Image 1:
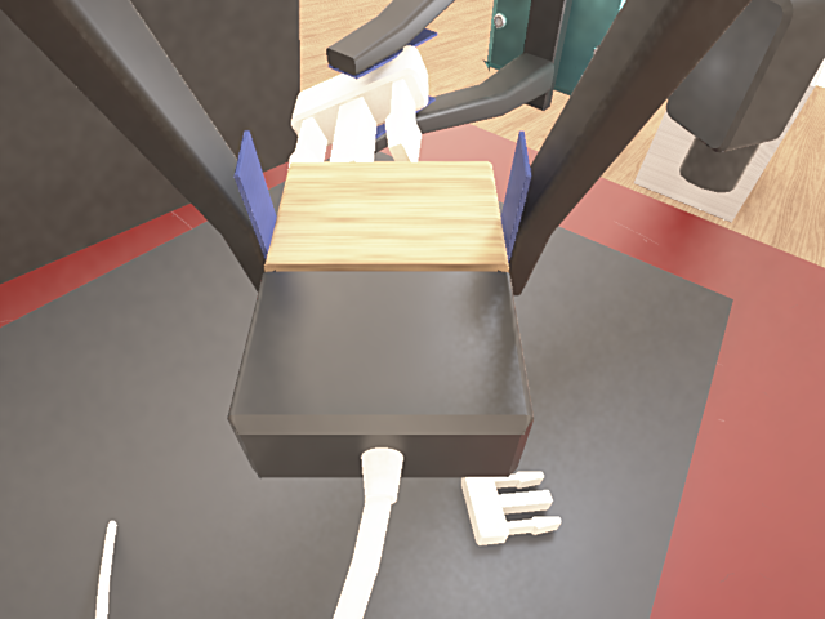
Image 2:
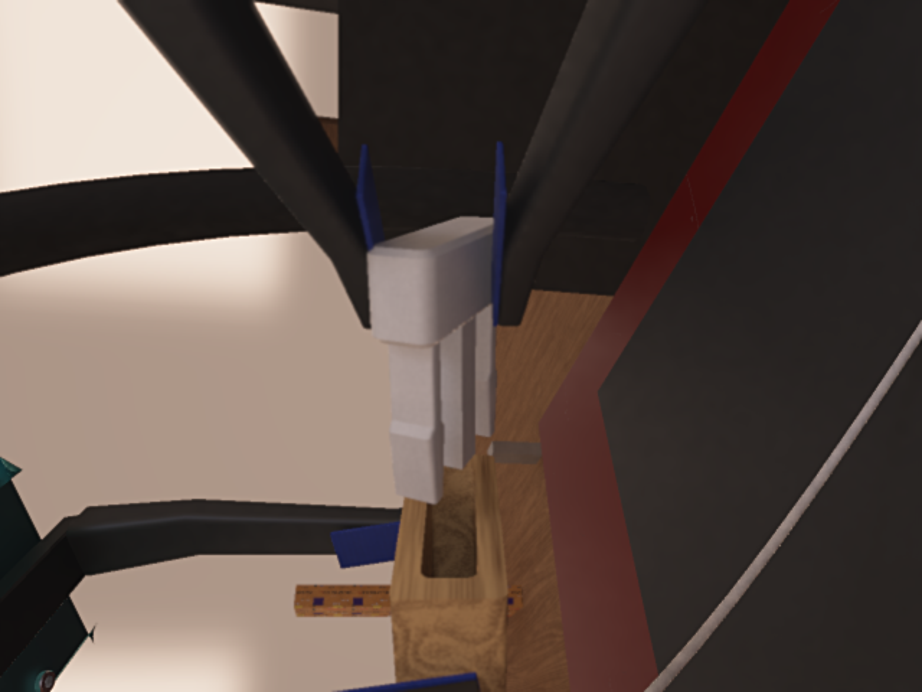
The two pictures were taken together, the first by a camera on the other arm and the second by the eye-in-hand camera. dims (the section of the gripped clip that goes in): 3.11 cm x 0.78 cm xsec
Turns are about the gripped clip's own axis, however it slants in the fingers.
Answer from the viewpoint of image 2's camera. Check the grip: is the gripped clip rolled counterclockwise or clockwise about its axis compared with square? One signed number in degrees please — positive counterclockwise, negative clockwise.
-23
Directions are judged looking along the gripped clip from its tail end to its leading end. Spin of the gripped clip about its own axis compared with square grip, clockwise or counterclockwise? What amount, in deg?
23° clockwise
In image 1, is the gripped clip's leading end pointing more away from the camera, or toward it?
Toward
